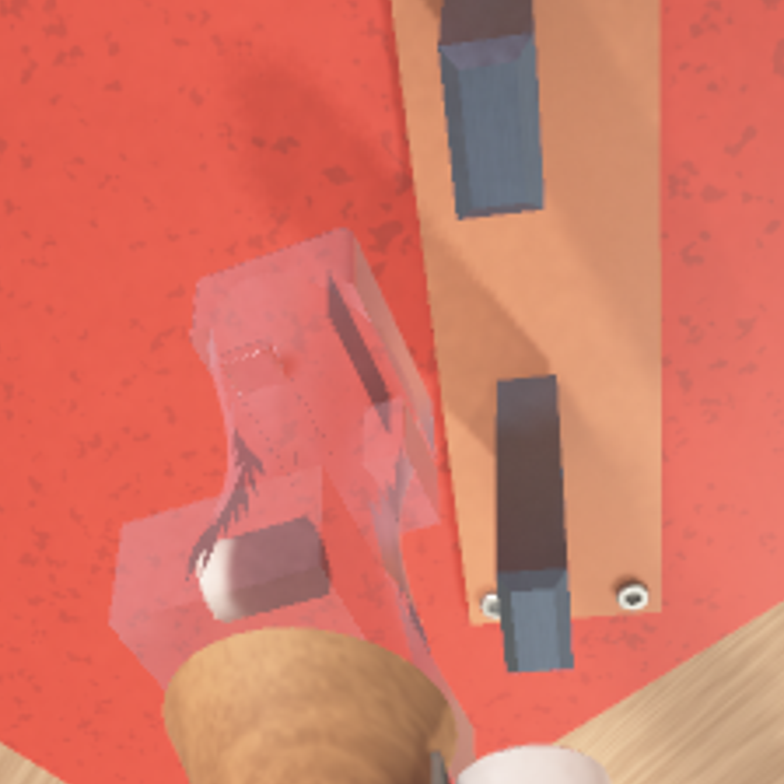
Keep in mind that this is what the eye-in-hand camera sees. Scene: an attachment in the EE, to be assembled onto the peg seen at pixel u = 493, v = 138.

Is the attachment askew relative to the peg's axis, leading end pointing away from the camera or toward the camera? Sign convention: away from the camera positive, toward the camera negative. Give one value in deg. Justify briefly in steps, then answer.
Leading end at (319, 346)
50 mm back along its center line: (313, 682)
If it were straight, that would be at (265, 620)
The difference has a component of 62.6 px away from the camera
At about 7.86 px/mm, that's 62.6 / 7.86 = 8.0 mm
Its back end leans asin(8.0 / 50) = 9° that way, so its leading end points toward the camera
Answer: -9
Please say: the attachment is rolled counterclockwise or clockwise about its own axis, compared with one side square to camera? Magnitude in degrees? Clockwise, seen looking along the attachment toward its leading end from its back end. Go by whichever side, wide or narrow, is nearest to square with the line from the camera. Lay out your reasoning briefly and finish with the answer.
Across its leading end, its midline runs from (246, 371) to (395, 321)
Square to the camera, that would run from (238, 345) to (400, 348)
So it's rolled about 24° counterclockwise
Answer: counterclockwise, 24 degrees
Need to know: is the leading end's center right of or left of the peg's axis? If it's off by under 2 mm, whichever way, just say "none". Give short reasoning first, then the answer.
Leading end at (319, 346), peg at (493, 138)
Gap along the axis ≈ 5.7 mm
Pushed straight on, it lands at (324, 323)
Its miss has a component of 145.3 px left
Scale that way ≈ 8.67 px/mm
Offset = 145.3 / 8.67 = 16.8 mm
Answer: left
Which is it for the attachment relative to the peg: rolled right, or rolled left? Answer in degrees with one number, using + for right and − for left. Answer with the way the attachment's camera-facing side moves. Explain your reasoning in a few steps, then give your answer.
Across its leading end, its midline runs from (246, 371) to (395, 321)
Matched to the peg, that would run from (240, 357) to (399, 335)
So it's rolled about 13° left
Answer: -13
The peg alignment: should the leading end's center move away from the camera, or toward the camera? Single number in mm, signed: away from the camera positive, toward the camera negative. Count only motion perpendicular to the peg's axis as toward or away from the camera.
-24.5
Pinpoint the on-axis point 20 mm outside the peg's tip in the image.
(492, 217)
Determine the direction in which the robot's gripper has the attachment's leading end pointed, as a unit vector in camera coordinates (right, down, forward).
[0.01, -0.79, 0.61]
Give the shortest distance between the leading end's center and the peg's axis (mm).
29.7 mm
